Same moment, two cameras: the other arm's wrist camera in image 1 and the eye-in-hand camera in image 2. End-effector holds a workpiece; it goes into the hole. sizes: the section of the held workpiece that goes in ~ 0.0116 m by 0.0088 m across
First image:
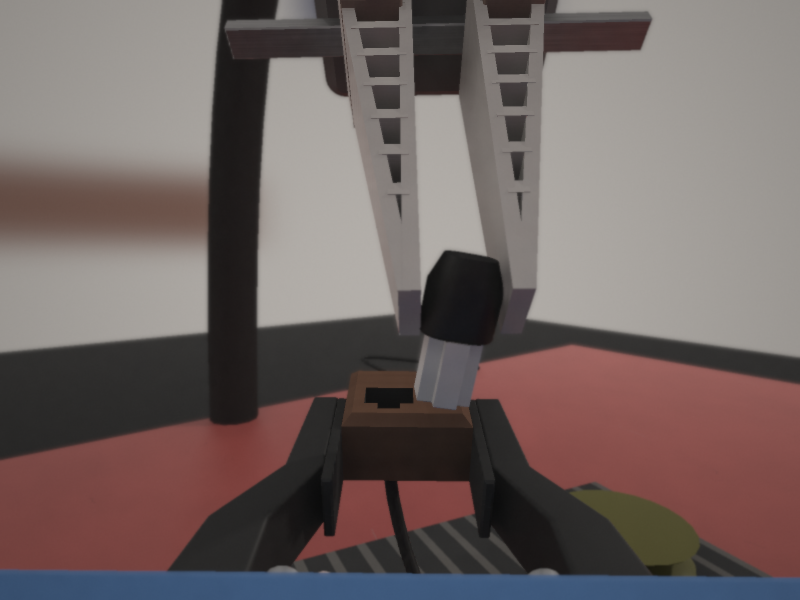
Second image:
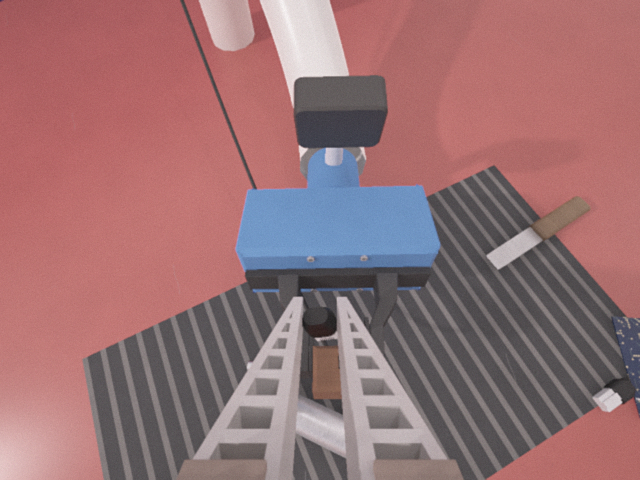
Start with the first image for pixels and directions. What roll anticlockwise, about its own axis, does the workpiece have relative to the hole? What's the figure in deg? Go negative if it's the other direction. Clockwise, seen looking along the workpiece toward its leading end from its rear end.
3

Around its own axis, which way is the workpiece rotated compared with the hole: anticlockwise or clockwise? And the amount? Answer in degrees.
anticlockwise, 3°

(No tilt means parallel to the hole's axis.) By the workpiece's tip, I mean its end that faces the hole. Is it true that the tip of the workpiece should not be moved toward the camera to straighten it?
Yes

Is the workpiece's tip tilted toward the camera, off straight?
Yes.

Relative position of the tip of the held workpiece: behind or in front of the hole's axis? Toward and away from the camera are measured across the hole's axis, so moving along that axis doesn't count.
in front

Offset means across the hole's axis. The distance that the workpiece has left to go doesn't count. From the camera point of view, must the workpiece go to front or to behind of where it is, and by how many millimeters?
To behind, 12.5 mm
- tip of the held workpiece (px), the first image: (440, 397)
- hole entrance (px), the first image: (389, 395)
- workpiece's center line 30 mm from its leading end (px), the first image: (469, 266)
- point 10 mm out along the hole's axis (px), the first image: (389, 360)
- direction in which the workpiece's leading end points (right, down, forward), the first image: [-0.17, 0.95, 0.25]
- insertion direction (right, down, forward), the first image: [-0.01, 0.93, 0.37]
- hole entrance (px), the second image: (349, 362)
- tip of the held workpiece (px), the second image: (327, 333)
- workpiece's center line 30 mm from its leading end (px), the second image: (316, 317)
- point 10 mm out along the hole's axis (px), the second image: (350, 356)
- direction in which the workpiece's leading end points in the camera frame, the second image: [0.19, 0.51, 0.84]
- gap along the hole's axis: 7.9 mm
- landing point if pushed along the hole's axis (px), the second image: (327, 339)
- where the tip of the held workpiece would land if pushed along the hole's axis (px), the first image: (439, 427)

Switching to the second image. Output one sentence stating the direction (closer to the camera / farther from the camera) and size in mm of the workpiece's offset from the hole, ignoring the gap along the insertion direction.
The workpiece is 11.9 mm farther from the camera.

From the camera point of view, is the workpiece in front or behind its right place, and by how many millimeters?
Behind, 11.9 mm
